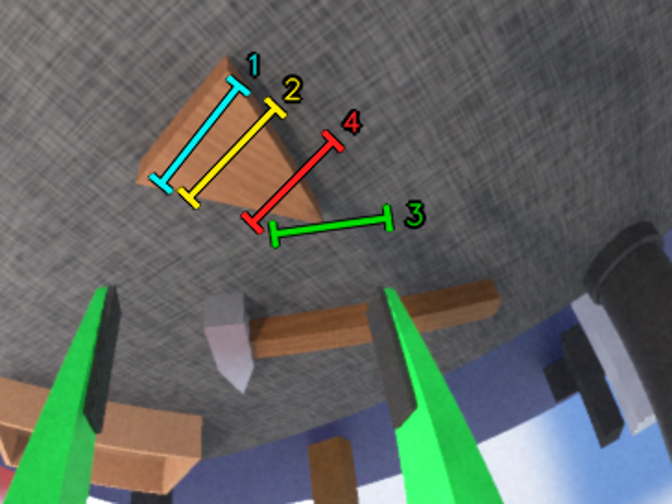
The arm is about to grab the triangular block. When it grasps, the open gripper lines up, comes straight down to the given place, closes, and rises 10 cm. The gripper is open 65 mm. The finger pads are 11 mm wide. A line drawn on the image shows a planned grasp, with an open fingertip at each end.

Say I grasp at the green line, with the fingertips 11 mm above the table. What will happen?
The fingers miss it, and close on air.
